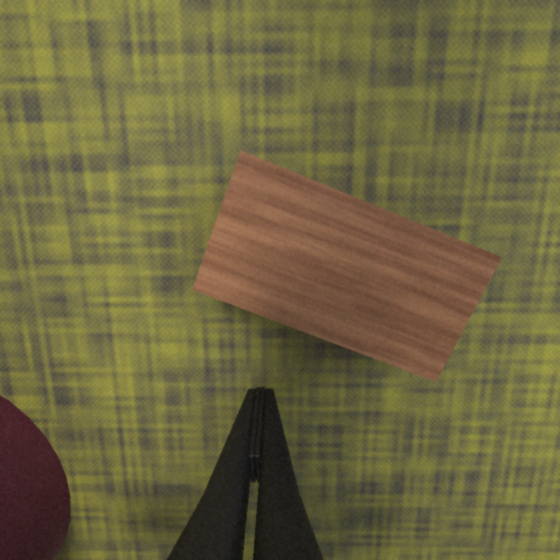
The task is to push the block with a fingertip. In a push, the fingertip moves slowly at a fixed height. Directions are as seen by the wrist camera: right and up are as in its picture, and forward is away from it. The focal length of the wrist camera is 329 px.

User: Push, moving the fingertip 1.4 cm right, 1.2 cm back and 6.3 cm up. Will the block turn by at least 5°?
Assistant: Yes.

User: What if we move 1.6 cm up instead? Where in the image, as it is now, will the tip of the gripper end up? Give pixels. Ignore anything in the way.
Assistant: (261, 355)

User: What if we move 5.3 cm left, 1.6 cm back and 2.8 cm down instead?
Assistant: (92, 504)
